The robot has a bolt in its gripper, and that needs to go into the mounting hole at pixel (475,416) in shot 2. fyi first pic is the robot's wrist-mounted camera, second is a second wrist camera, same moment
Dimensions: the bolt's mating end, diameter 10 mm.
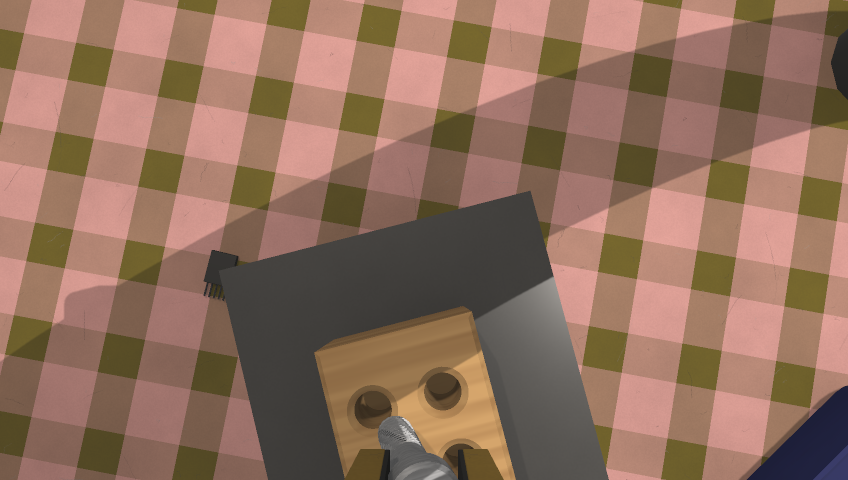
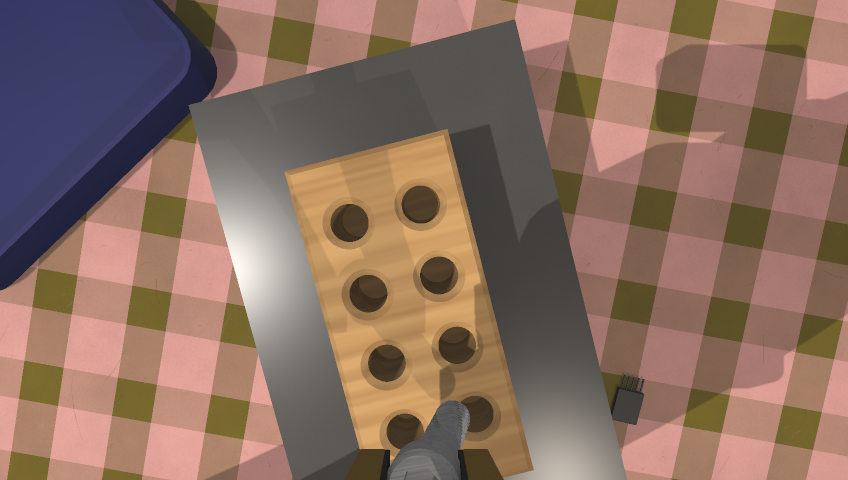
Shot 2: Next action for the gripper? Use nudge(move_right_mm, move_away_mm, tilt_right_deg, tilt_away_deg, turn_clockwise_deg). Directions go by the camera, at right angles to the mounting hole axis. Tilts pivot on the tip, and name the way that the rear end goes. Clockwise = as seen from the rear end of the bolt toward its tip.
nudge(6.4, 4.9, 10, 5, 0)
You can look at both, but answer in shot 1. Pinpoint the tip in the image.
(394, 432)
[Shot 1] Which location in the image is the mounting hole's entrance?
(372, 411)
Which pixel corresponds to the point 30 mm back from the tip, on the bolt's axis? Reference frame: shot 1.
(412, 470)
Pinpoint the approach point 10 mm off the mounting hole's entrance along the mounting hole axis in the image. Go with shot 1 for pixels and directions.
(369, 418)
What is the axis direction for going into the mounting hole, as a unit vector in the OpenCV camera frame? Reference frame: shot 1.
[0.00, 0.07, 1.00]
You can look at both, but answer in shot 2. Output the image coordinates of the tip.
(453, 417)
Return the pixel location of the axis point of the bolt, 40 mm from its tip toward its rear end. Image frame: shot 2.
(428, 473)
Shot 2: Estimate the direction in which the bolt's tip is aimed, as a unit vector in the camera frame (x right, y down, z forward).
[0.18, -0.02, 0.98]
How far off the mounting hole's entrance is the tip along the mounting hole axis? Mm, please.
10.8 mm
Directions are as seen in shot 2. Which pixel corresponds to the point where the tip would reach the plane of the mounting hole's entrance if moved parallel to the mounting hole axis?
(451, 404)
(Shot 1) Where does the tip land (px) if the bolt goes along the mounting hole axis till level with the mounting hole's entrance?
(396, 423)
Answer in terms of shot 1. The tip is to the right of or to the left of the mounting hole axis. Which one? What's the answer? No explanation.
right
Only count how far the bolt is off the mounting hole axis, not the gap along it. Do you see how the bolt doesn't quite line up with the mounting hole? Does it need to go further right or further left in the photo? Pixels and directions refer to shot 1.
It needs to go further left.
